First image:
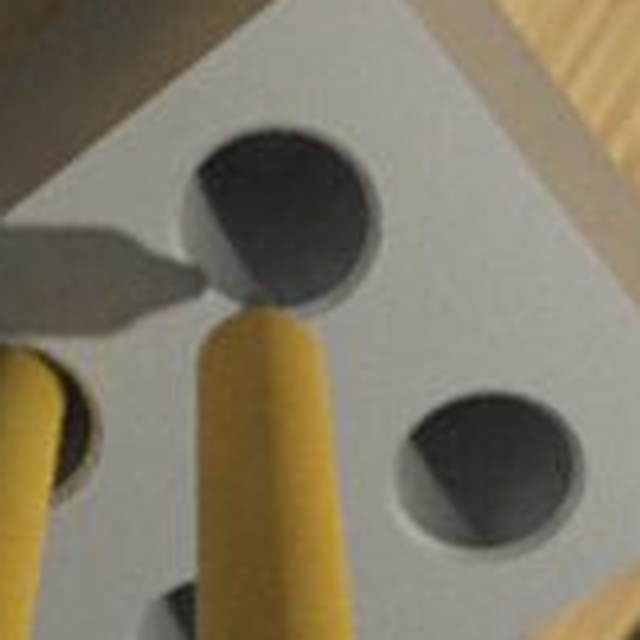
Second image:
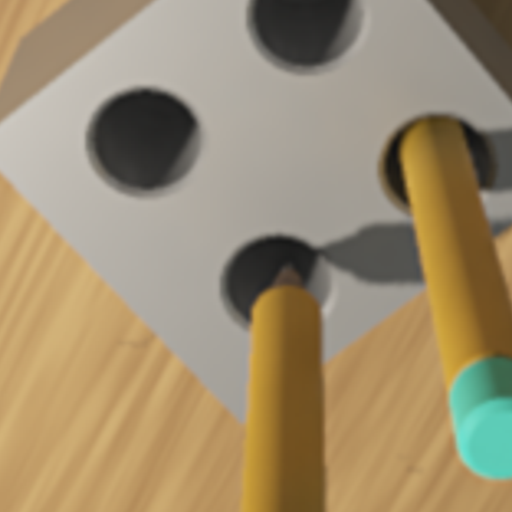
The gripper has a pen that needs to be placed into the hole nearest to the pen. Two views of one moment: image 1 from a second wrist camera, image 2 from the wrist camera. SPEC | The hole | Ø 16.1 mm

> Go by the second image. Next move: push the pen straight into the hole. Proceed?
Not yet. Swing the pen's rear end 2.8° toward the viewer, pivoting on its leading end. Move the pen 0.0050 m away from the viewer. Then slide it straight in.
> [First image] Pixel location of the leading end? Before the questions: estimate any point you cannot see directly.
(256, 299)
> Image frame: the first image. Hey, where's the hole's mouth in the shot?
(274, 226)
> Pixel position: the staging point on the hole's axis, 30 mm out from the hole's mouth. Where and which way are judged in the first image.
(276, 394)
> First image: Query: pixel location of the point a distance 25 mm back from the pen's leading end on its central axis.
(262, 429)
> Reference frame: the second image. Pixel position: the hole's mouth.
(278, 286)
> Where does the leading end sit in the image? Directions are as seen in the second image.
(288, 266)
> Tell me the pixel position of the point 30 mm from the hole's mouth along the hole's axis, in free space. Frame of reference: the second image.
(280, 392)
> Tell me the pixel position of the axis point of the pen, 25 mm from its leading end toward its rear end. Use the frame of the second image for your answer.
(286, 361)
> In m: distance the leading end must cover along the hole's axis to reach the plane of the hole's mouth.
0.0033 m
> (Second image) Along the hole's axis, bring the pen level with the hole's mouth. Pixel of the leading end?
(288, 256)
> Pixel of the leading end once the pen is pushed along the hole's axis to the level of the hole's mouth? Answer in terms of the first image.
(256, 282)
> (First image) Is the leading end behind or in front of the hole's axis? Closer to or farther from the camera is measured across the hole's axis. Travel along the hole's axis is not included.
Behind
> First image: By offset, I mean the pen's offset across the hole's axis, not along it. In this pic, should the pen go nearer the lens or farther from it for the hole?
Nearer
